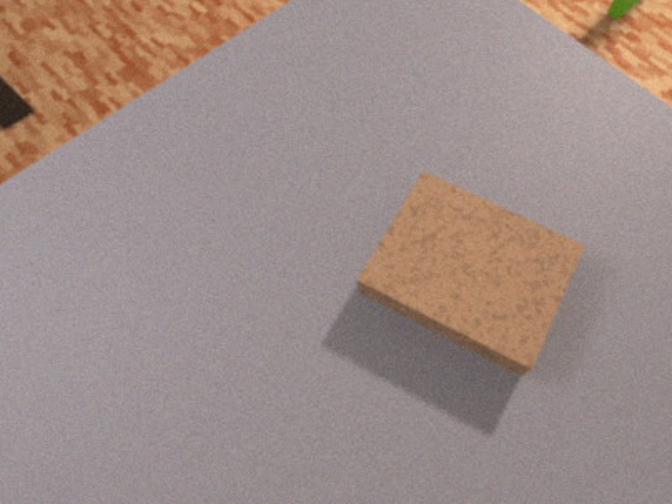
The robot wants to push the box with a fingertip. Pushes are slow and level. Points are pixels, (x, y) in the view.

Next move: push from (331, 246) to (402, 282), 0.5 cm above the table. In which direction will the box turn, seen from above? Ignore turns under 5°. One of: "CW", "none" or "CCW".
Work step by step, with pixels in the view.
In the view, it goes mostly right.
The center of mass is at (470, 269). Projected to the push's height, it's at (468, 273).
The push's line passes below the center of mass.
Pushing right, below the center of mass, turns it counterclockwise.
Answer: CCW
